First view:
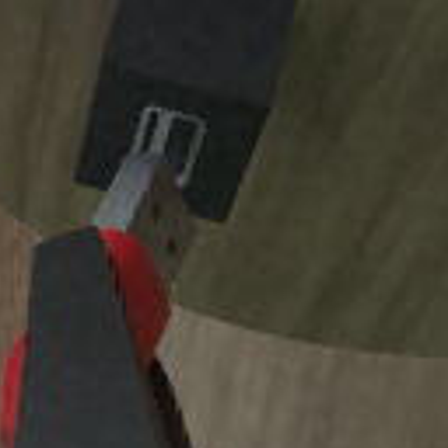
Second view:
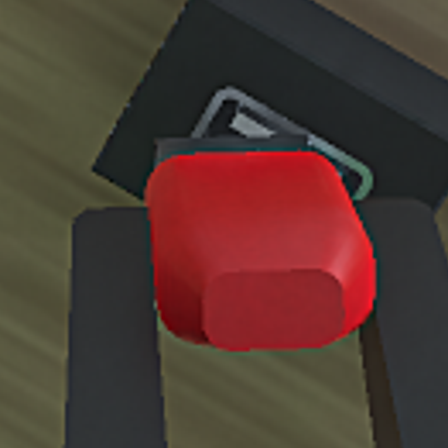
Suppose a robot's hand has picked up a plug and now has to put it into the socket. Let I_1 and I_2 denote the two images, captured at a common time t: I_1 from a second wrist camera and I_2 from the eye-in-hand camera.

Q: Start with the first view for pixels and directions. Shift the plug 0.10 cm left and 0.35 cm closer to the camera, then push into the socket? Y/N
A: No. Swing the plug's tail end 8.6 degrees right and 8.1 degrees farther from the camera, pivoting on its tip. Twist it 30.8 degrees clockwise, as seen from its tail end. Then make that move, and push it straight in.

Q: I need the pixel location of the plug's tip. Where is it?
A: (163, 191)

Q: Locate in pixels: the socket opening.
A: (165, 147)

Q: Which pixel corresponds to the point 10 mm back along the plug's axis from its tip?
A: (130, 259)

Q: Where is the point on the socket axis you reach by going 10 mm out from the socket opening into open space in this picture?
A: (144, 226)

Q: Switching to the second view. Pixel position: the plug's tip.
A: (230, 164)

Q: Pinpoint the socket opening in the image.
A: (279, 162)

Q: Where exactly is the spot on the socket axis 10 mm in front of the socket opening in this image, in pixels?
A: (266, 204)

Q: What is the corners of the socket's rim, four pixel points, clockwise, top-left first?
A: (226, 94), (366, 176), (332, 229), (194, 148)

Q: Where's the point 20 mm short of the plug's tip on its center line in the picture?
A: (252, 237)

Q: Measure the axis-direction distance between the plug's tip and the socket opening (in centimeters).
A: 0.33

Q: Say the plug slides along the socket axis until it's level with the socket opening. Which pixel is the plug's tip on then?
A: (235, 150)

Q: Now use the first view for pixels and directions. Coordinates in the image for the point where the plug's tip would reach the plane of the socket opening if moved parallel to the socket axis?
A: (169, 166)

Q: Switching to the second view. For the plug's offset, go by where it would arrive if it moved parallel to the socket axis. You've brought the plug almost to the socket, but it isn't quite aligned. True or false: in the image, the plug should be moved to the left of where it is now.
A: False

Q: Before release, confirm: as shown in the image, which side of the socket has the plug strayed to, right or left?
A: Left

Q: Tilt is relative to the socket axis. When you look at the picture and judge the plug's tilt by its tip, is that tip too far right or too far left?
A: The tip is too far left.

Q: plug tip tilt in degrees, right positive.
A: -9.4
